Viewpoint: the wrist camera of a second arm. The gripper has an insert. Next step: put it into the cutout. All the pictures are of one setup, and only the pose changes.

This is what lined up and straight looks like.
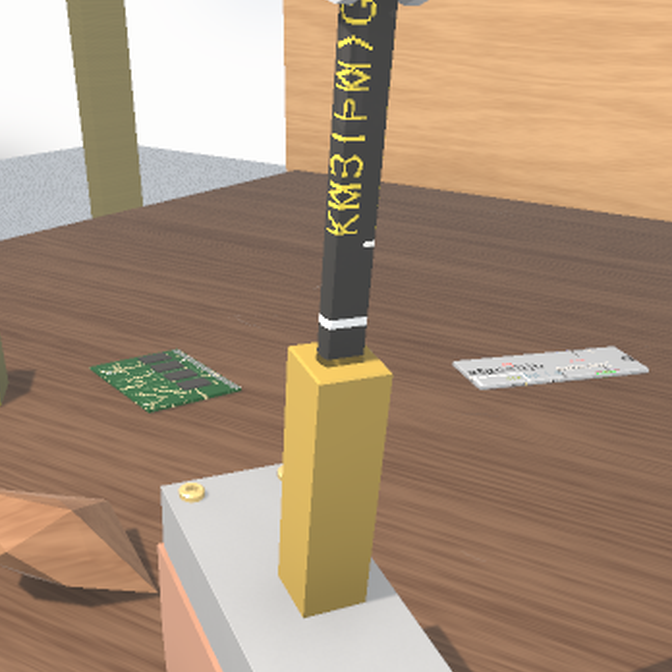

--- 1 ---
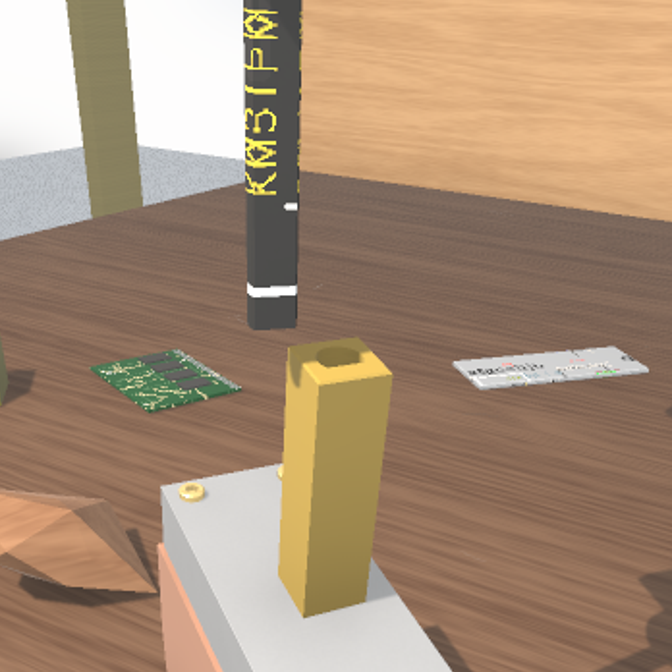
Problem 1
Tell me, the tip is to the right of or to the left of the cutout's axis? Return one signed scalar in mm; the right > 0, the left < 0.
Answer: -11

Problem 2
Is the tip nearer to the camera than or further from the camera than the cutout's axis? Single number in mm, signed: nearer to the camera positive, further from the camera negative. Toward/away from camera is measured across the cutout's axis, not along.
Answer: 2

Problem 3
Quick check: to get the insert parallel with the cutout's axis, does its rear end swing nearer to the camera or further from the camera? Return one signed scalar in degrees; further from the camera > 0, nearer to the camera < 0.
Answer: -3.2

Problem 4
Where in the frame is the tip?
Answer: (272, 323)

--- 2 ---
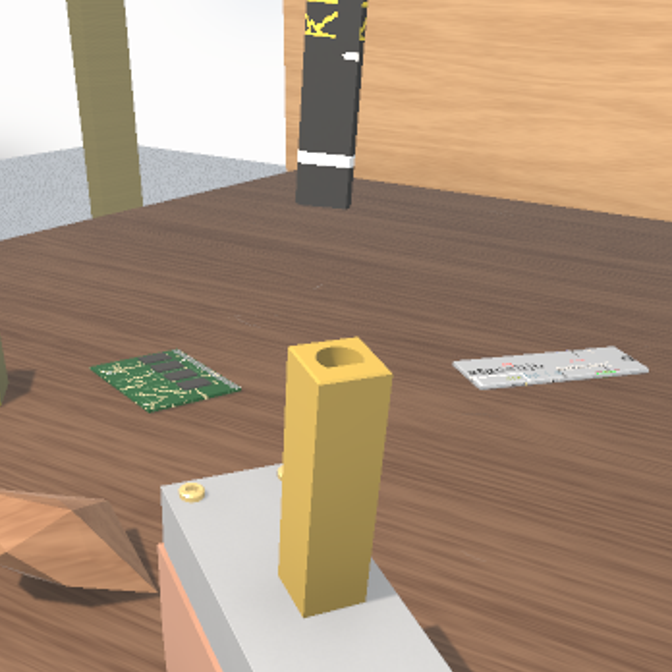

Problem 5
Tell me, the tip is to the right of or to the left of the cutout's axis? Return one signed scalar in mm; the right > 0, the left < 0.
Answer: -4

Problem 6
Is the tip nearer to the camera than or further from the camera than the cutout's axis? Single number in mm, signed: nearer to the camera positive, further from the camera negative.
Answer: 9

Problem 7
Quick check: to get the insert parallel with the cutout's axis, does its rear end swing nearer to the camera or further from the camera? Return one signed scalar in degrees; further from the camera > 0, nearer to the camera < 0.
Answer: -8.8

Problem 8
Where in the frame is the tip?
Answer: (323, 204)

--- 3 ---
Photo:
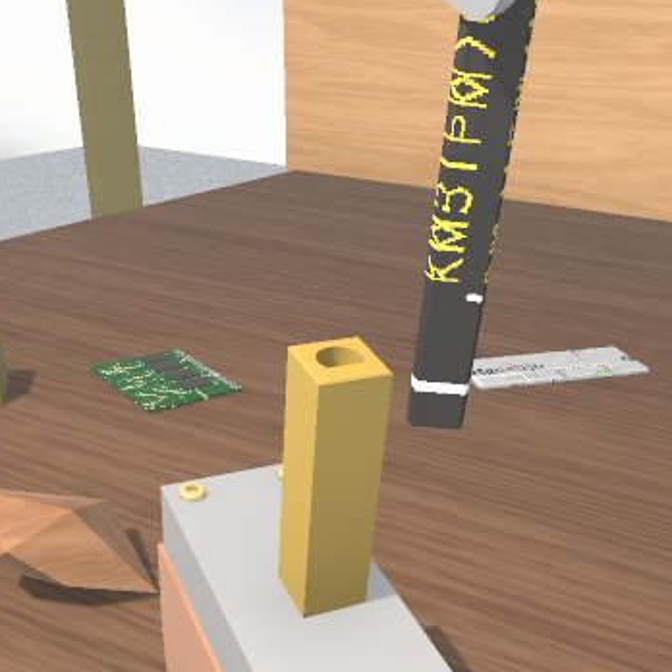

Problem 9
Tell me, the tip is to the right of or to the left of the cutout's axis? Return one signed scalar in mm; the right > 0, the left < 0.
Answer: 15

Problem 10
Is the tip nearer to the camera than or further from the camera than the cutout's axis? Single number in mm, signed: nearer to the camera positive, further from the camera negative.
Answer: 29

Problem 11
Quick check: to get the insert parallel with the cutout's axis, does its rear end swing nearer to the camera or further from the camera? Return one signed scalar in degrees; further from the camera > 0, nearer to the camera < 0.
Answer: 0.0

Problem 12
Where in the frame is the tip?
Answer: (434, 419)

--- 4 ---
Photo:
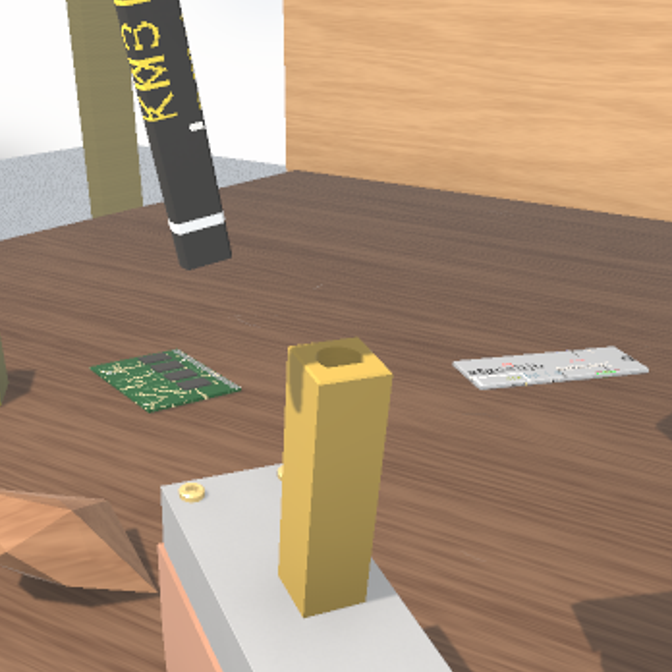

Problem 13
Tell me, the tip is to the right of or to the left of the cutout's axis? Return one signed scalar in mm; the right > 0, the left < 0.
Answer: -21

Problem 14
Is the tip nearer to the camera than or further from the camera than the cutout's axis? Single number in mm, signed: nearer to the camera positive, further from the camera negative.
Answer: 7

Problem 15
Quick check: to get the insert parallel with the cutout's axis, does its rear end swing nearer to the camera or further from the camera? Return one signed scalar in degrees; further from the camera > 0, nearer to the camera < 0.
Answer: 3.8

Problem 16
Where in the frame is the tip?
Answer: (205, 258)
